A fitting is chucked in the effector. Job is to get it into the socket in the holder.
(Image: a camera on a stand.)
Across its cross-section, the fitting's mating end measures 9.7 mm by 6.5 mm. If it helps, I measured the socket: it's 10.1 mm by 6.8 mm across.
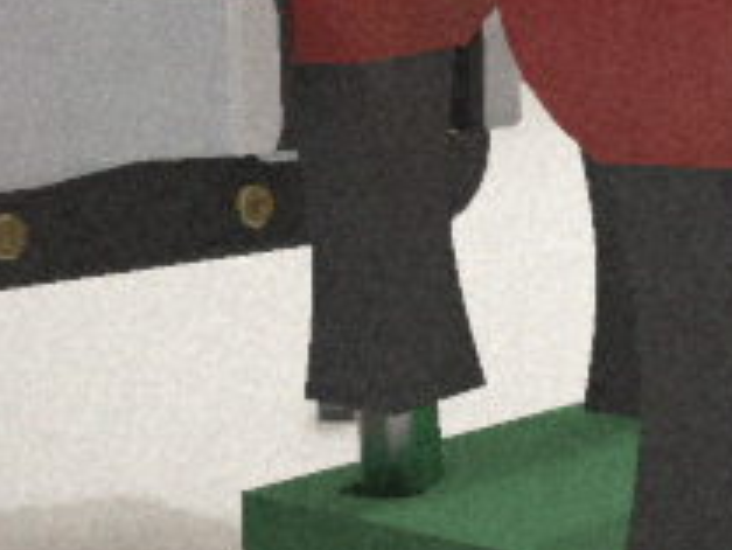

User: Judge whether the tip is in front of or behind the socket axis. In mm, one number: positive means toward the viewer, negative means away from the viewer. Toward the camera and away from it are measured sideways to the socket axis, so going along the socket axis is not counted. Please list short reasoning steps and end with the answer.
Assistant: Tip at (403, 479), socket at (380, 488)
Gap along the axis ≈ 0.4 mm
Pushed straight in, it lands at (403, 483)
Its miss has a component of 3.6 px away from the viewer
Scale that way ≈ 2.36 px/mm
Offset = 3.6 / 2.36 = 1.5 mm
Answer: -1.5

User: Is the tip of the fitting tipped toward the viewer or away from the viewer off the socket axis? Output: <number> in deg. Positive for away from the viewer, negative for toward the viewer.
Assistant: 3

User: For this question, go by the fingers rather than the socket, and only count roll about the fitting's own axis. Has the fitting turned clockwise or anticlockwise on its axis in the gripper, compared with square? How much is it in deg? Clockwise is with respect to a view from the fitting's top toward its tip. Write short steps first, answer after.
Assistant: Across its tip, its midline runs from (380, 487) to (425, 471)
Square in the fingers, that would run from (380, 487) to (426, 471)
So it's rolled about 2° anticlockwise
Answer: Anticlockwise, 2°

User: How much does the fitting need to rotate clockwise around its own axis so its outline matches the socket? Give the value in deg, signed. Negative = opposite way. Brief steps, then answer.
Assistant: Across its tip, its midline runs from (380, 487) to (425, 471)
Matched to the socket, that would run from (381, 487) to (424, 471)
So it's rolled about 2° clockwise
Answer: -2

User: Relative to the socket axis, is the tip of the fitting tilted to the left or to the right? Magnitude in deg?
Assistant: Right, 3°

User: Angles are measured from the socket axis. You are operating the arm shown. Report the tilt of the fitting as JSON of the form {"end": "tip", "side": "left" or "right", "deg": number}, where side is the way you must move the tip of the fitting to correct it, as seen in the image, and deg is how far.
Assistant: {"end": "tip", "side": "left", "deg": 3}

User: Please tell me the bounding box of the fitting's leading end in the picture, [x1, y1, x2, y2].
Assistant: [364, 468, 442, 491]

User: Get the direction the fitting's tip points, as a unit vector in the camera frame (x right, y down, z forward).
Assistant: [0.09, 1.00, 0.00]

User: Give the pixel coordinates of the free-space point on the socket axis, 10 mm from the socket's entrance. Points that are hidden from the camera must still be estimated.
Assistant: (377, 389)

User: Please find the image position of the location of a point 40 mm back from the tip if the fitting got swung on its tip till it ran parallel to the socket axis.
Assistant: (390, 92)
